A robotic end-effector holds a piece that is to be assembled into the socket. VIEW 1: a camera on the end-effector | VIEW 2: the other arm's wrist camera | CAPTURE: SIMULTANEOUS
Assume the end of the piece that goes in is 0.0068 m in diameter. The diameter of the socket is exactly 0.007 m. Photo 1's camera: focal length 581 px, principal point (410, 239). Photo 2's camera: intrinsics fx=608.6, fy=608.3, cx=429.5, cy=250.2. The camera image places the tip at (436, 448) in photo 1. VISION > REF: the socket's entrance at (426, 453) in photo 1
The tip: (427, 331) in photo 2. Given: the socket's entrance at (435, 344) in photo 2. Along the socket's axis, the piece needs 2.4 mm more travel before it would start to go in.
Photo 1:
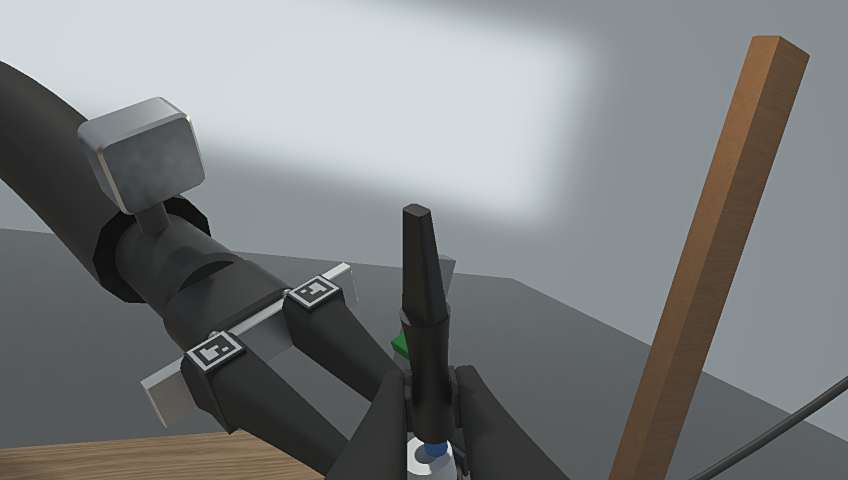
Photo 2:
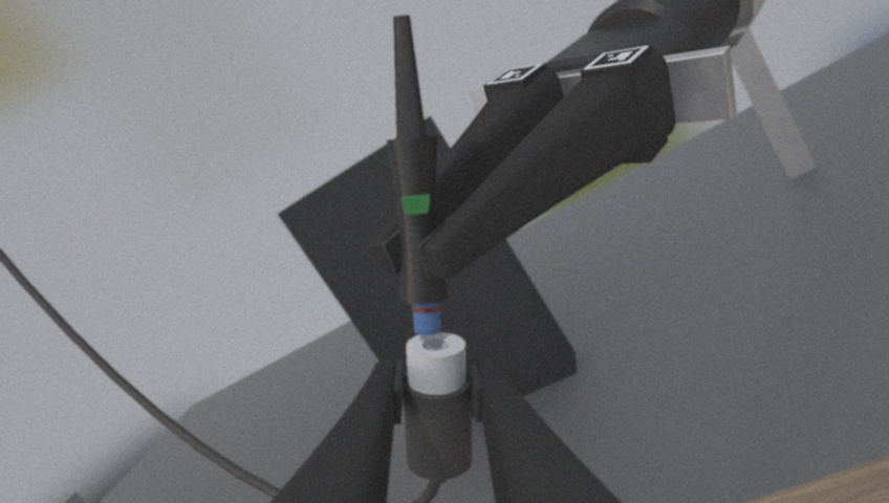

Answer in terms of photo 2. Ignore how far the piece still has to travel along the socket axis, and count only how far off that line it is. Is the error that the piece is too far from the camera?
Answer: Yes
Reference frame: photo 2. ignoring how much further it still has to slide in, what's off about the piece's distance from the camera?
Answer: it's too far
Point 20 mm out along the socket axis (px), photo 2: (433, 270)
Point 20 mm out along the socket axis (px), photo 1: (413, 402)
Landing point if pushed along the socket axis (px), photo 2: (428, 340)
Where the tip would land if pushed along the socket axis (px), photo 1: (437, 453)
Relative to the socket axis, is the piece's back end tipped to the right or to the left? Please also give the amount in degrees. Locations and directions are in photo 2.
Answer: Left, 3°
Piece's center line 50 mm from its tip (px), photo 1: (424, 309)
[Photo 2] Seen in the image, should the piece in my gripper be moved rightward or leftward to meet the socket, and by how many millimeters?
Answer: Rightward, 1.9 mm
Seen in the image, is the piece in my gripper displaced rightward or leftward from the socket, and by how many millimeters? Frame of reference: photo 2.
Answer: Leftward, 1.9 mm
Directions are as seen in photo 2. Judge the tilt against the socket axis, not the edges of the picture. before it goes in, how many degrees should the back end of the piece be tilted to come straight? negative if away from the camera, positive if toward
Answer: +6°
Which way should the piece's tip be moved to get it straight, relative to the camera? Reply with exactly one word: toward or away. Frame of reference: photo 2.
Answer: away
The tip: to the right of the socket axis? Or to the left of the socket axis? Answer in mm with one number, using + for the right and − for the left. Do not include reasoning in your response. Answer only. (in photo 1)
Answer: +3.1
